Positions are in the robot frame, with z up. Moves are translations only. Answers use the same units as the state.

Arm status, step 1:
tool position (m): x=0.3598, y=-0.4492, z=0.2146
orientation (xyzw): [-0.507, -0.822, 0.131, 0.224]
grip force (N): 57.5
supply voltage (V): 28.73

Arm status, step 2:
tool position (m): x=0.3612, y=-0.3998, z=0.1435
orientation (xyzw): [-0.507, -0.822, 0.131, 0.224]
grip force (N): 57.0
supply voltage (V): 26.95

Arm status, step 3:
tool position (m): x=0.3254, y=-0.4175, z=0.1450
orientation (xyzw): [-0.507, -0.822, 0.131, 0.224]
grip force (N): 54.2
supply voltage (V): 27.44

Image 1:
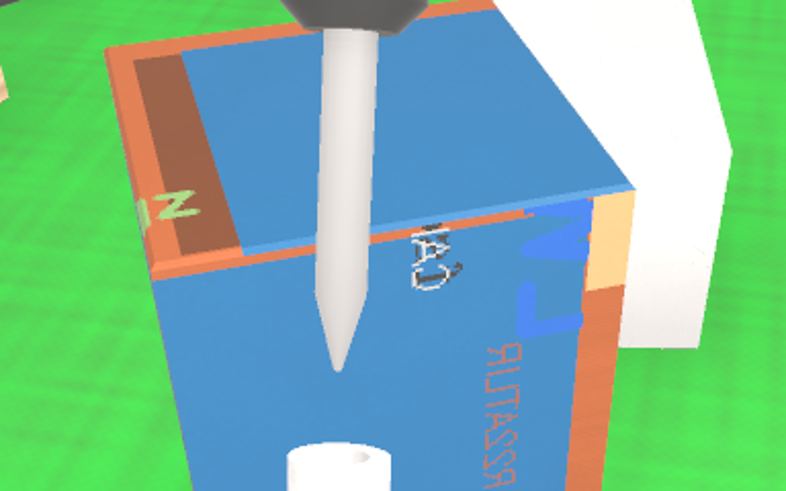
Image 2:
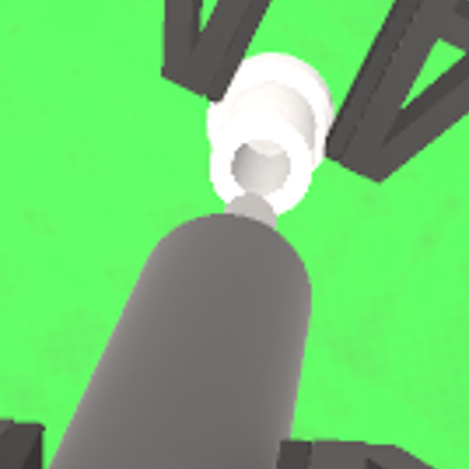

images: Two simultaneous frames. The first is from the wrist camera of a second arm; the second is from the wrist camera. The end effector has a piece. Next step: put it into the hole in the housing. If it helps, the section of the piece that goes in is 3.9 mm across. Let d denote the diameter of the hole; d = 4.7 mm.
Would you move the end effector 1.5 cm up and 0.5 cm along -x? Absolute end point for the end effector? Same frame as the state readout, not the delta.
x=0.3204, y=-0.4175, z=0.1600
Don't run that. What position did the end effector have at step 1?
x=0.3598, y=-0.4492, z=0.2146
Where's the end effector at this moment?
x=0.3254, y=-0.4175, z=0.1450
